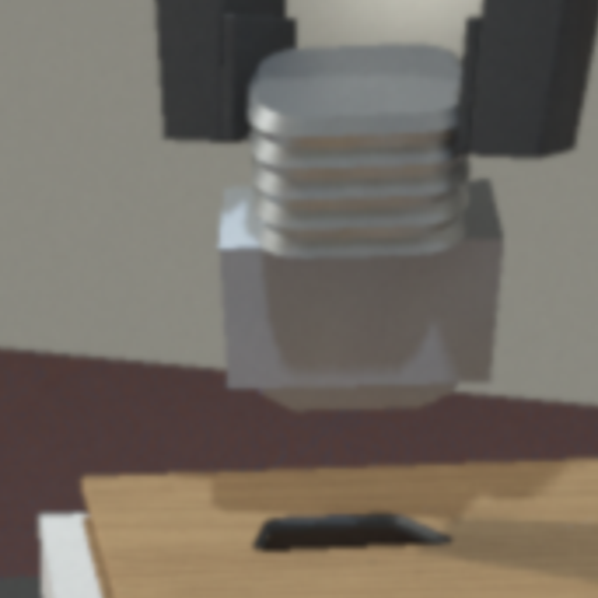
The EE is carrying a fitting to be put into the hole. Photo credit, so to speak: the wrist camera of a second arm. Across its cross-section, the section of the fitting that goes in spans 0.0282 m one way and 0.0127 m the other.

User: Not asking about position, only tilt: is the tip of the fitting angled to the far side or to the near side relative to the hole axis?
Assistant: Far side
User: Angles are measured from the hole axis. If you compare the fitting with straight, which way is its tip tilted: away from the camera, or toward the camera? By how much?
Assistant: Away from the camera, 21 degrees
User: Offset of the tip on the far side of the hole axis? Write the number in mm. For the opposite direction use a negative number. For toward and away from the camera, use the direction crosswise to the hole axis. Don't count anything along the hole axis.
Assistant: 4
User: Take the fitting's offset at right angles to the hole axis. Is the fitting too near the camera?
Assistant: No
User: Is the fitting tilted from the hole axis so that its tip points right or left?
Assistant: Right
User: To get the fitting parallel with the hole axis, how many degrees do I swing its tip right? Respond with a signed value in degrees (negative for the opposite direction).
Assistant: -2
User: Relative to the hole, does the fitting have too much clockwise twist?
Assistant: Yes.
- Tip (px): (355, 392)
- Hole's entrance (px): (344, 531)
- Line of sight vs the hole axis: 70 deg
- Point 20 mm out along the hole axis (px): (352, 401)
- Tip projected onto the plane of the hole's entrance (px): (347, 522)
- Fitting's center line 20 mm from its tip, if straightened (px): (364, 253)
